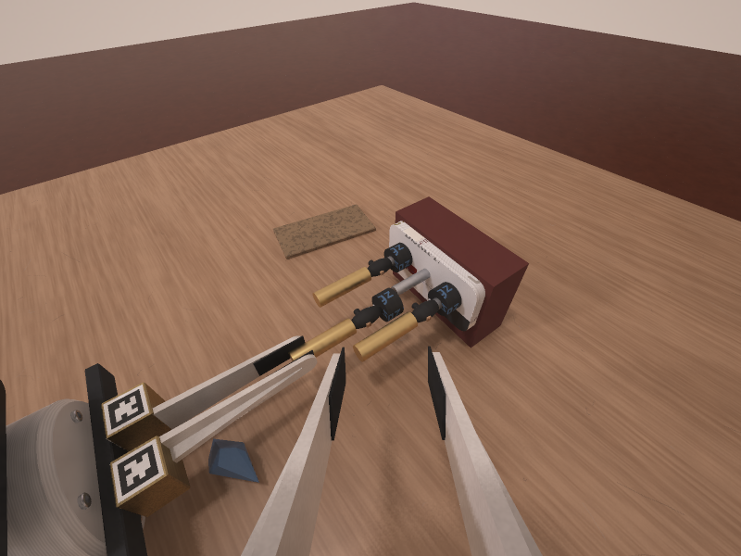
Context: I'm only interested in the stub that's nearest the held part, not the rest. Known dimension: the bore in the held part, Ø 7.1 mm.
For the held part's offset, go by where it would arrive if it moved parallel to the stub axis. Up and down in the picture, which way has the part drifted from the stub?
Down
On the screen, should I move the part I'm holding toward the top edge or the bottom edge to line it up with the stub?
top
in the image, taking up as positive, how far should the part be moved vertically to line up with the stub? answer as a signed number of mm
+4.5 mm
